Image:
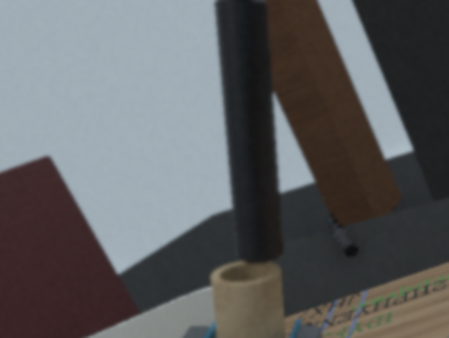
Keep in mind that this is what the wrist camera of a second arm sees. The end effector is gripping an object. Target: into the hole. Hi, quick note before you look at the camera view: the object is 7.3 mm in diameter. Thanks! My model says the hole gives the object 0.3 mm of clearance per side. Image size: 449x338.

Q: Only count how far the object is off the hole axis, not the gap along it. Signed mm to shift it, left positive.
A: 2 mm
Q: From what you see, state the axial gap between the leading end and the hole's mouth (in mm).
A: 1
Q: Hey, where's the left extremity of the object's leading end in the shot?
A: x=241, y=259
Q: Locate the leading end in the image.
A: x=260, y=257
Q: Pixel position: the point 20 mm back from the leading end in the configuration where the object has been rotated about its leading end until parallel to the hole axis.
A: x=251, y=132
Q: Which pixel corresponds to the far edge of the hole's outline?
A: x=245, y=263
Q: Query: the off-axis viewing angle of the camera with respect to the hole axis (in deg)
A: 69
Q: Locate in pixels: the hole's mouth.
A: x=246, y=272
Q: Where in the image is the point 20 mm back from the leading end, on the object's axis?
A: x=251, y=132
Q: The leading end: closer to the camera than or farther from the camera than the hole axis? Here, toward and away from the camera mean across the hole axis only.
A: farther
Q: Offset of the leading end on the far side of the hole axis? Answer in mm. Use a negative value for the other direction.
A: 2
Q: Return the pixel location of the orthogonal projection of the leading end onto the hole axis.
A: x=245, y=263
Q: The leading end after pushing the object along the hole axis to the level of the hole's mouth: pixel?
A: x=261, y=266
